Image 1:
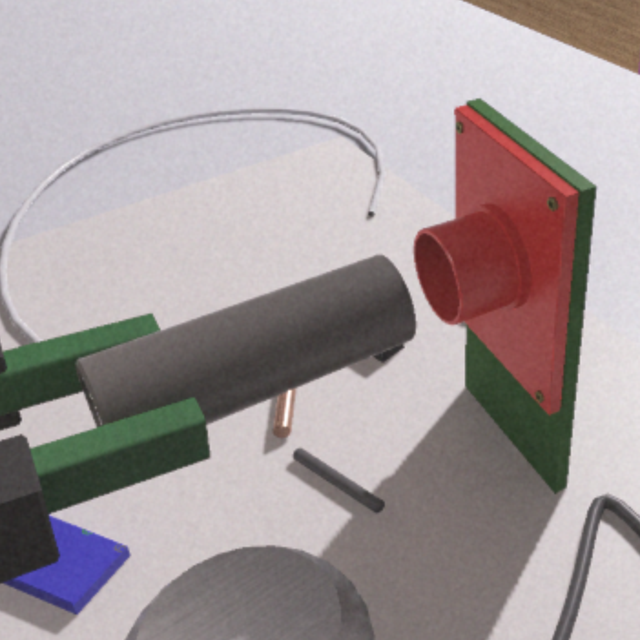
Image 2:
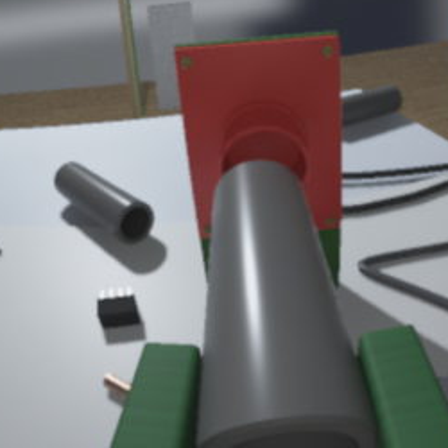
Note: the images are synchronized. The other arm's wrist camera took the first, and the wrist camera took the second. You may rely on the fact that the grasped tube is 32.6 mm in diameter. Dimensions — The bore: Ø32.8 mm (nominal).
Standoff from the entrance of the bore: 16.0 mm
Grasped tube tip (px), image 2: [259, 200]
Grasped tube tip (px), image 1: [392, 298]
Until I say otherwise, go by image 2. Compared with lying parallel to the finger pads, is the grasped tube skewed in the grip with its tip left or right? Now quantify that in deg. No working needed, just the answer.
Left, 3 degrees
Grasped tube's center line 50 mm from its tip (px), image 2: [270, 293]
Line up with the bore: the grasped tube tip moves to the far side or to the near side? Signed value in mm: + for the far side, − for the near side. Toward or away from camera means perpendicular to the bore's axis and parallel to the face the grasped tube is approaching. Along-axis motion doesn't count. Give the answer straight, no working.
-4.7
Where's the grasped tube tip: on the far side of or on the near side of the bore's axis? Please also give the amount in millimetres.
Far side, 4.7 mm
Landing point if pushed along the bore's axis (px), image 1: [433, 284]
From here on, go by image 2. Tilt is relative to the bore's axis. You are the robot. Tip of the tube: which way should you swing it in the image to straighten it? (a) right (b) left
a
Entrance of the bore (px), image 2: [264, 169]
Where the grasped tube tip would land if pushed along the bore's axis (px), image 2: [258, 179]
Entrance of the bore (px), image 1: [436, 277]
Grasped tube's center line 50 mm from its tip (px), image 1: [255, 350]
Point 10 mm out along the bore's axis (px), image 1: [411, 286]
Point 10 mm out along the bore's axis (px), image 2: [264, 181]
